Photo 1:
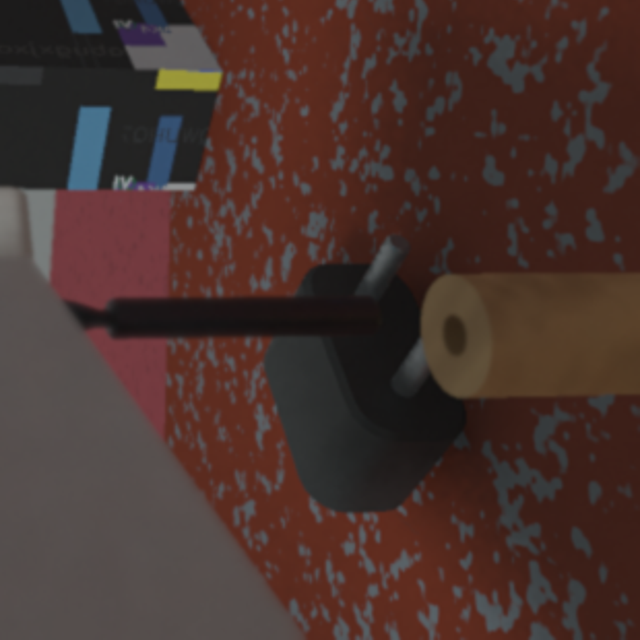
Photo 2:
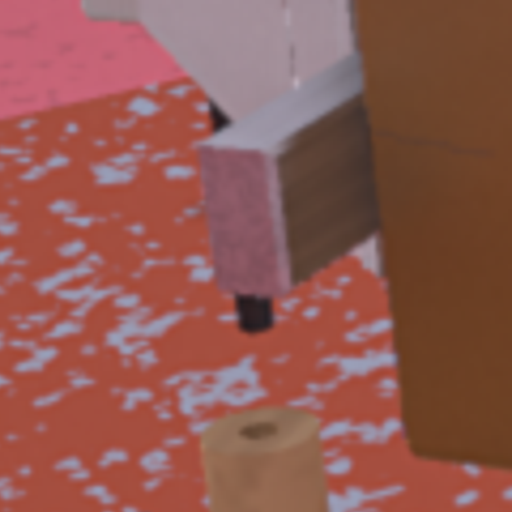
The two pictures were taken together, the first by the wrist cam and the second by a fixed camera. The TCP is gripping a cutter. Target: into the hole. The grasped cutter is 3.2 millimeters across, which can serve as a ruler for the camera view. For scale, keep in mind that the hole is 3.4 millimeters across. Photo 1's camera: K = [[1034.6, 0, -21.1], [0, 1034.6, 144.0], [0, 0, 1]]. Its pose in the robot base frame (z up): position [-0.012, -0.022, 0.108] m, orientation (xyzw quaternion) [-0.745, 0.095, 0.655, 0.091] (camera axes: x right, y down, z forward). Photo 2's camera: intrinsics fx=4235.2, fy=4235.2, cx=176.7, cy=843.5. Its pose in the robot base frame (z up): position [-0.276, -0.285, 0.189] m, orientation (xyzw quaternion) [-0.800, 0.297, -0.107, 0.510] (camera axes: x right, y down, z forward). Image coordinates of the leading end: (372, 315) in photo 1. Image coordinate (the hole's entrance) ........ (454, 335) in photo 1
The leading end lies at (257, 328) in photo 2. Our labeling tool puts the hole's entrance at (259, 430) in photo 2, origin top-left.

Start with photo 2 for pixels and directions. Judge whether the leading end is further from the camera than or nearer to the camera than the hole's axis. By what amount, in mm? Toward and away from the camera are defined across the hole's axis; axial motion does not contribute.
further, 2.4 mm
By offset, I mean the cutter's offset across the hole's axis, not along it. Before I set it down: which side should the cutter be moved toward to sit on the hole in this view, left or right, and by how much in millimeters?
Left, 0.9 millimeters
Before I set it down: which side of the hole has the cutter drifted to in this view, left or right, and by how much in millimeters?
Right, 0.9 millimeters
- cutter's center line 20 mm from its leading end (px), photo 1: (128, 318)
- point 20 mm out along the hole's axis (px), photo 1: (219, 338)
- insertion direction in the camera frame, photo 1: [0.99, 0.01, 0.13]
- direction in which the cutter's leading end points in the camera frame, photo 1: [0.99, 0.01, 0.13]
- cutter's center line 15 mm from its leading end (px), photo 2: (234, 154)
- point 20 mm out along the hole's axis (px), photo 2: (229, 201)
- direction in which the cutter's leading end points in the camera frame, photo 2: [0.13, 0.88, 0.46]
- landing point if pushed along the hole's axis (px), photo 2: (268, 418)
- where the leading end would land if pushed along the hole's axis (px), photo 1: (466, 314)
